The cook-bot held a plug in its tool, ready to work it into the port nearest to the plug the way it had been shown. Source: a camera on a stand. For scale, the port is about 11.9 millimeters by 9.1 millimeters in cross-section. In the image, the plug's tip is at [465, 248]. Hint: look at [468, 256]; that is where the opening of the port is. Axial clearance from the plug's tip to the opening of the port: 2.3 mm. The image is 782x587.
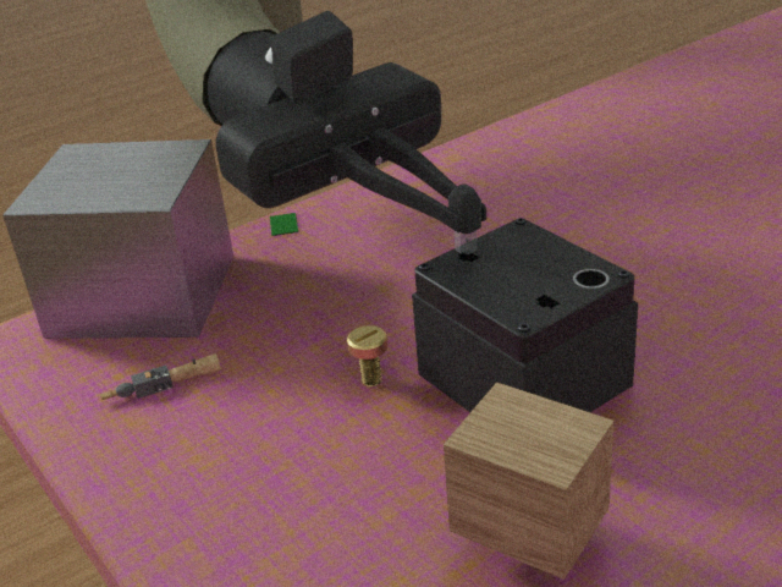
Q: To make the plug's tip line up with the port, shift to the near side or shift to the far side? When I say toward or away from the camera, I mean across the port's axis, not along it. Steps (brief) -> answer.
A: Tip at [465, 248], port at [468, 256]
Gap along the axis ≈ 2.3 mm
Pushed straight in, it lands at [465, 251]
Its miss has a component of 4.2 px to the far side
Scale that way ≈ 0.93 px/mm
Offset = 4.2 / 0.93 = 4.5 mm
Final answer: Near side
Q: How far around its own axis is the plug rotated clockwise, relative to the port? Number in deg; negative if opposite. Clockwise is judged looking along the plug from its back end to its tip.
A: 1
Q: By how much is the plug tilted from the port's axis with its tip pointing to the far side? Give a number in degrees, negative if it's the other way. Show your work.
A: Tip at [465, 248]
30 mm back along its center line: [464, 202]
If it were straight, that would be at [463, 200]
The difference has a component of 1.4 px to the near side
At about 0.88 px/mm, that's 1.4 / 0.88 = 1.6 mm
Its back end leans asin(1.6 / 30) = 3° that way, so its tip points to the far side
Final answer: 3
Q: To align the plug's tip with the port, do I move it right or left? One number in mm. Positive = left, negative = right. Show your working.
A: Tip at [465, 248], port at [468, 256]
Gap along the axis ≈ 2.3 mm
Pushed straight in, it lands at [465, 251]
Its miss has a component of 2.5 px left
Scale that way ≈ 1.81 px/mm
Offset = 2.5 / 1.81 = 1.4 mm
Final answer: -1.4
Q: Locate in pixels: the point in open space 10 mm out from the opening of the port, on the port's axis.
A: [467, 240]
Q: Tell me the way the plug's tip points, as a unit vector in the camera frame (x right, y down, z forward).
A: [0.06, 0.80, 0.59]
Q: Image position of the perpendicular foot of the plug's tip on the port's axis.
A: [468, 252]
